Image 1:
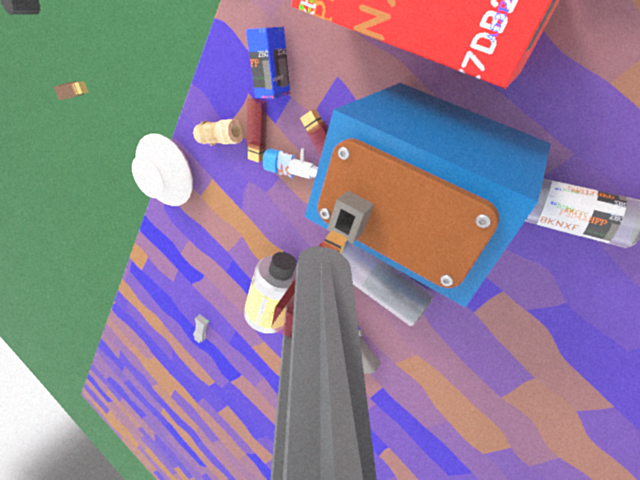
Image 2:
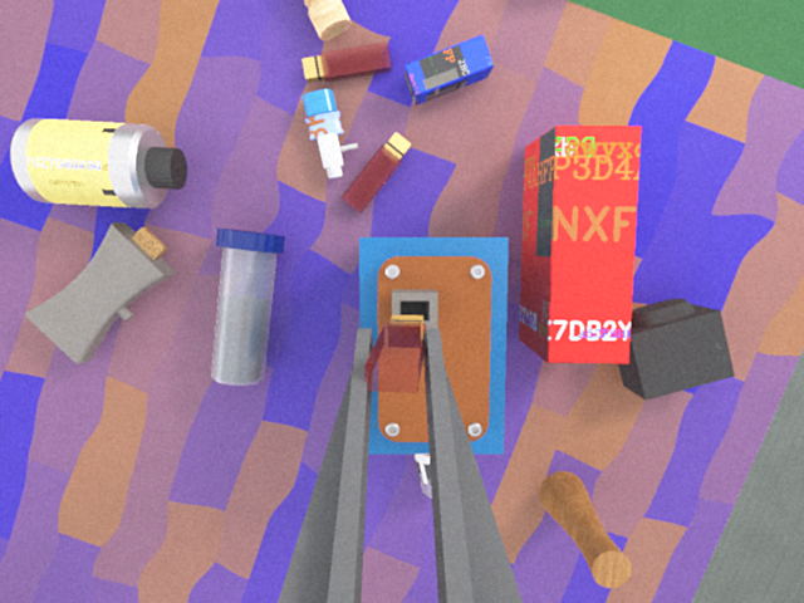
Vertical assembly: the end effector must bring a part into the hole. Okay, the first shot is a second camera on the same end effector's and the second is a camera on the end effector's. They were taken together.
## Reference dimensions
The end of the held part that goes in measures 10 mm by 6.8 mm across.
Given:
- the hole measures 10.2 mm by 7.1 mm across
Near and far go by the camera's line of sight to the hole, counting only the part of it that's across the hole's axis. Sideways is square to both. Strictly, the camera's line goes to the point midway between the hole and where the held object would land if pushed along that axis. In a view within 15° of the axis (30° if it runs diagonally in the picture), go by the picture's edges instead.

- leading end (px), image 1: (336, 242)
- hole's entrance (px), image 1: (344, 222)
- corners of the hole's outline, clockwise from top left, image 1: (340, 208), (355, 216), (348, 235), (334, 227)
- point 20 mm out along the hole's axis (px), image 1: (320, 243)
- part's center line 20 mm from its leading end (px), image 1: (315, 274)
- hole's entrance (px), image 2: (415, 311)
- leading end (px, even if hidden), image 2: (408, 325)
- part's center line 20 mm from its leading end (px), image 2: (401, 345)
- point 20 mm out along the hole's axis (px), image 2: (417, 320)
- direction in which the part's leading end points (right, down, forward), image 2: [0.12, -0.21, 0.97]
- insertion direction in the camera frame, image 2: [0.00, -0.10, 1.00]
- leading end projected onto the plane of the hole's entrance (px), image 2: (407, 319)
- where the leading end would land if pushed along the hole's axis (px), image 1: (349, 230)
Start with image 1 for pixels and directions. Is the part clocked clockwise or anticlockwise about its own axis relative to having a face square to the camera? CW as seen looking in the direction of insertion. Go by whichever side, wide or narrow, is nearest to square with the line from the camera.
anticlockwise
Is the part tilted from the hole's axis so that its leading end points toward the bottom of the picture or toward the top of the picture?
up
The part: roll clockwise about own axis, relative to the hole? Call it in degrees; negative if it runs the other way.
0.0
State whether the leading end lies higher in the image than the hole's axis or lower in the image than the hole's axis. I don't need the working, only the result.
lower
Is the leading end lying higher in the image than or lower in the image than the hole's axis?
lower
